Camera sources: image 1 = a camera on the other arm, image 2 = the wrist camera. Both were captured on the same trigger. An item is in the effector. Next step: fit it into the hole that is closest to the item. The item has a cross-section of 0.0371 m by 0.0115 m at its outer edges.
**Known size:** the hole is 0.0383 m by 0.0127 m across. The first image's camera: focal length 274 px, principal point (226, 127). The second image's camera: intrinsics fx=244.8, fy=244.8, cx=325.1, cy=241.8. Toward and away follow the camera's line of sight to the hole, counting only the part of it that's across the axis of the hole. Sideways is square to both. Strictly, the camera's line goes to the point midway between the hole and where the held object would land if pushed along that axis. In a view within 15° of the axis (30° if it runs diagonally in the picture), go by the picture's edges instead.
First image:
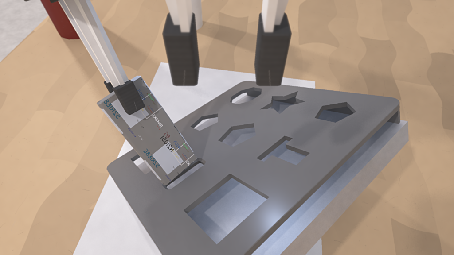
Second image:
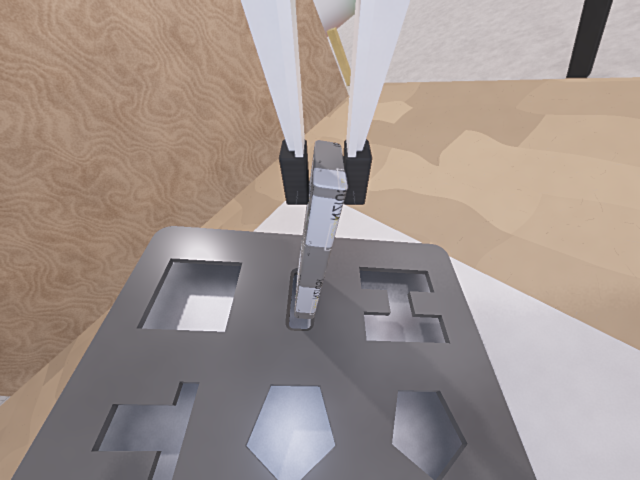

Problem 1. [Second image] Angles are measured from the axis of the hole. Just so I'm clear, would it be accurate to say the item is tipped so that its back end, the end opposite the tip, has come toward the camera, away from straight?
No

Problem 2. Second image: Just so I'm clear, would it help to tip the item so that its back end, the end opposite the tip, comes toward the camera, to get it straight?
Yes

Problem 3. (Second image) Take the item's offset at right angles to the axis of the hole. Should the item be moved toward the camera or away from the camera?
toward the camera

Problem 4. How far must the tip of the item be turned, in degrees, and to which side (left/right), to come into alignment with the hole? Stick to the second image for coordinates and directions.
3 degrees, right

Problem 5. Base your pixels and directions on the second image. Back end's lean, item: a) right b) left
a

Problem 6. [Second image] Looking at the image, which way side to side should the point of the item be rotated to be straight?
Right

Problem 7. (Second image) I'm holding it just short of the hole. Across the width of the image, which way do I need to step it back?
To the left.

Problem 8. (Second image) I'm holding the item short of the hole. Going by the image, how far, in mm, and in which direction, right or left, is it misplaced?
2.1 mm, right
